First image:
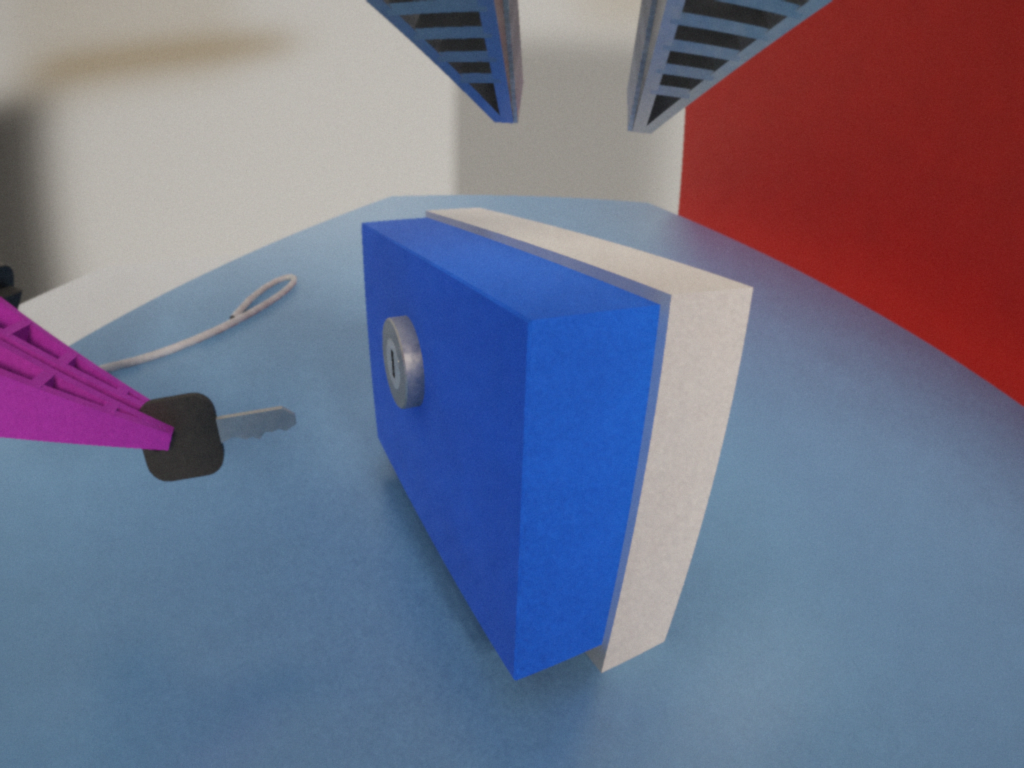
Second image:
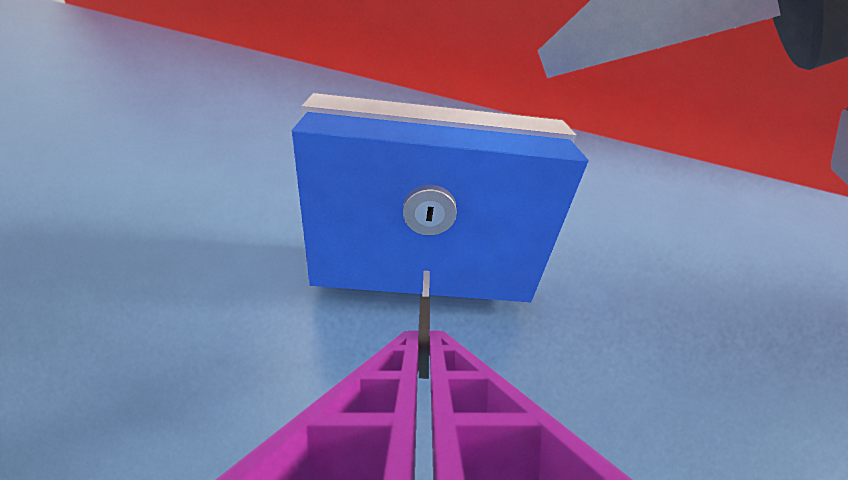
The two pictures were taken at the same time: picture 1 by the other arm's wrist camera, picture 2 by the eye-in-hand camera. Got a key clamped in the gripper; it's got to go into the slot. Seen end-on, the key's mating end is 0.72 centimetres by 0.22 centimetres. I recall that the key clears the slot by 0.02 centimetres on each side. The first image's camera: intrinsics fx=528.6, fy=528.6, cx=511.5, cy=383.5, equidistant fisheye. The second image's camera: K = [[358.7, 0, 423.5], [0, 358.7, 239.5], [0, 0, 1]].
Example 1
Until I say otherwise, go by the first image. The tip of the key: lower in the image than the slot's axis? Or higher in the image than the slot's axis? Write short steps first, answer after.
Tip at (295, 418), slot at (393, 363)
Gap along the axis ≈ 27.1 mm
Pushed straight in, it lands at (395, 399)
Its miss has a component of 35.7 px down in the image
Scale that way ≈ 3.82 px/mm
Offset = 35.7 / 3.82 = 9.3 mm
Answer: Lower
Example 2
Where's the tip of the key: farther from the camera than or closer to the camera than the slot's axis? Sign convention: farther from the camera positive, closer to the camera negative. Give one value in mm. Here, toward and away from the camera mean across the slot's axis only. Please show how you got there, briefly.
The first image: tip at (295, 418), slot at (393, 363)
The second image: tip at (426, 272), slot at (429, 214)
Let g be the gap along the axis, d the offset away from the first image's camera, and s the offset downward in the first image
s ≈ 9.4 mm
In the first image it looks 27.4 mm out along the axis: 0.98 g + 0.21 d - 0.01 s = 27.4
In the second image it looks -1.8 mm across the axis (right is positive): -0.96 d + 0.29 s = -1.8
Solving: g = 27.0 mm, d = 4.7 mm
Answer: +4.7
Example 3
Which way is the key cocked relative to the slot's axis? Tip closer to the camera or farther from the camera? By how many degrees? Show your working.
Tip at (295, 418)
30 mm back along its center line: (185, 437)
If it were straight, that would be at (185, 439)
The difference has a component of 0.6 px farther from the camera
At about 0.75 px/mm, that's 0.6 / 0.75 = 0.8 mm
Its tail end leans asin(0.8 / 30) = 2° that way, so its tip points closer to the camera
Answer: Closer, 2°
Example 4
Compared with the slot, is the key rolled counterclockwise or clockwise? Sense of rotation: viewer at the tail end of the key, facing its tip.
Counterclockwise
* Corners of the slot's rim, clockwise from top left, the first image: (390, 348), (393, 351), (395, 379), (392, 375)
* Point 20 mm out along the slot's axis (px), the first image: (317, 376)
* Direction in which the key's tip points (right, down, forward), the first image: [0.91, -0.15, 0.39]
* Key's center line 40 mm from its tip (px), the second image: (423, 359)
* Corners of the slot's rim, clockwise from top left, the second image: (427, 206), (433, 206), (431, 221), (425, 220)
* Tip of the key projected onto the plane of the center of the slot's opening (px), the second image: (426, 233)
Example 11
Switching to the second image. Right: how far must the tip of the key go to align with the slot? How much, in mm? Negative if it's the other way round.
+1.7
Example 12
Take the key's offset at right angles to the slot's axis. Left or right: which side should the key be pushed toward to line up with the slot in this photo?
right
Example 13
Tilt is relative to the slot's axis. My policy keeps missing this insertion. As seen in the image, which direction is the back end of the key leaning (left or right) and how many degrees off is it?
Left, 2 degrees
